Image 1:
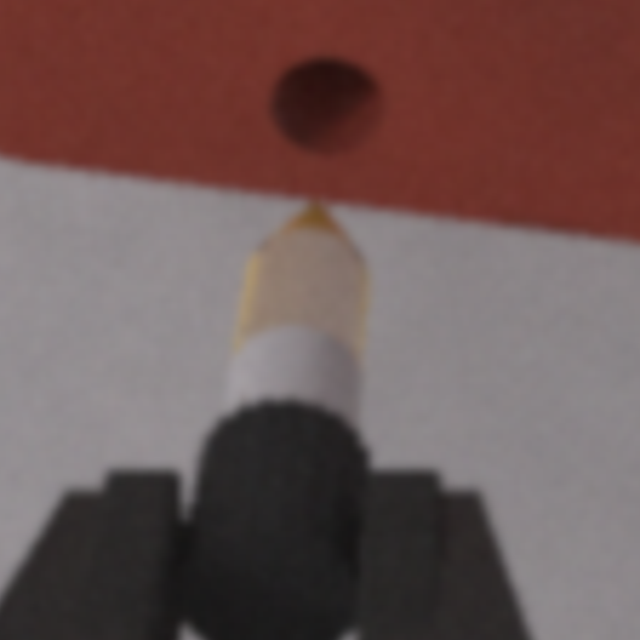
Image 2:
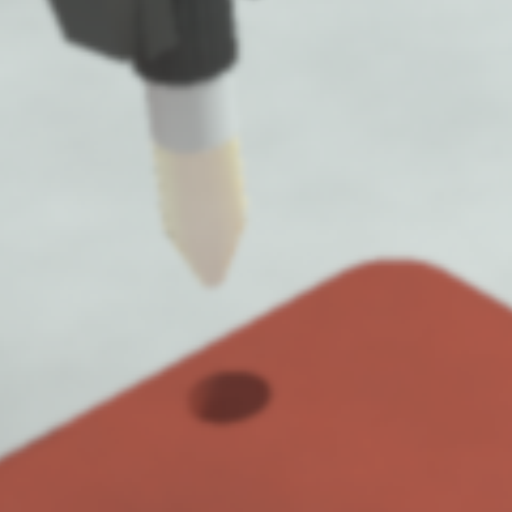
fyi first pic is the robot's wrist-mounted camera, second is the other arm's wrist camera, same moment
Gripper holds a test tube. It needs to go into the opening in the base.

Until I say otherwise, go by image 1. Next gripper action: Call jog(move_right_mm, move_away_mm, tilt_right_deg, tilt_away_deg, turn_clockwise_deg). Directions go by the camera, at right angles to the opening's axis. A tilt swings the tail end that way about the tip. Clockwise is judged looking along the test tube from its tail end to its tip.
jog(-0.1, -0.4, 0, 0, 0)
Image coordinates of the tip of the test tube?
[315, 215]
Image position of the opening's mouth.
[327, 107]
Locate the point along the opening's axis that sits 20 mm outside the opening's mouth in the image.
[315, 217]
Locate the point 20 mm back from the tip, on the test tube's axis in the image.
[299, 348]
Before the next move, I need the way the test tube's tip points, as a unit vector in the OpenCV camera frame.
[0.01, -0.45, 0.89]
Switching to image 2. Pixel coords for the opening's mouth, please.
[228, 396]
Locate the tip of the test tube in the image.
[212, 282]
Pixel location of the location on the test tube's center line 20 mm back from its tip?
[196, 157]
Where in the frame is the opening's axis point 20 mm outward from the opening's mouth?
[213, 278]
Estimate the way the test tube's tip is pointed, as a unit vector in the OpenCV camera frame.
[0.06, 0.87, 0.48]
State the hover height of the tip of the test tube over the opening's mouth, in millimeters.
19.1
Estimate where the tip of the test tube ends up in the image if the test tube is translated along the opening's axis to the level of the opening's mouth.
[226, 395]
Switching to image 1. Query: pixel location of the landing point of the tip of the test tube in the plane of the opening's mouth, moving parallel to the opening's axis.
[327, 110]
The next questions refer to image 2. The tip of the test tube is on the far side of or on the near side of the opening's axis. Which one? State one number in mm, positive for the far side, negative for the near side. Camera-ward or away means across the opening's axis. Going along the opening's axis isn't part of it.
+0.3
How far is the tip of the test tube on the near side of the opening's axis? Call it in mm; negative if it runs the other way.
-0.3
